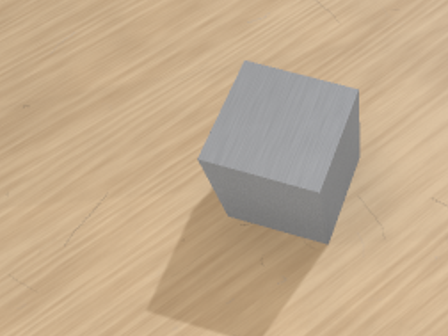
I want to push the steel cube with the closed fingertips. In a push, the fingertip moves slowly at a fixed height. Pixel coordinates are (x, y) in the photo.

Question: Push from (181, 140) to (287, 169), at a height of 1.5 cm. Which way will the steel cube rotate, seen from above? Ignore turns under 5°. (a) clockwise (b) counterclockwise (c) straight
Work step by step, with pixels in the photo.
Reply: In the photo, it goes mostly right.
The center of mass is at (288, 157). Projected to the push's height, it's at (292, 170).
The push's line passes through the center of mass.
Pushing right, through the center of mass, slides it with almost no turn.
Answer: c
